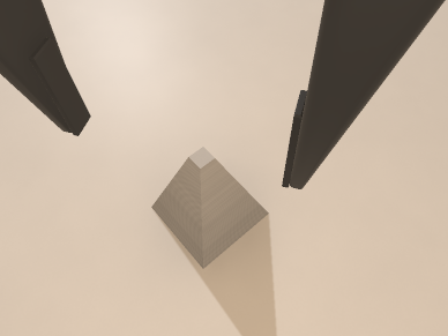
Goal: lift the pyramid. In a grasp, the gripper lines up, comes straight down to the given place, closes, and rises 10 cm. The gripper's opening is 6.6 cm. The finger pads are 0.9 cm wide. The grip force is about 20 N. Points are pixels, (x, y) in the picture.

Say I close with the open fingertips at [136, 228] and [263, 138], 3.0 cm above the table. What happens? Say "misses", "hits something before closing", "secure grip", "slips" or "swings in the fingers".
secure grip
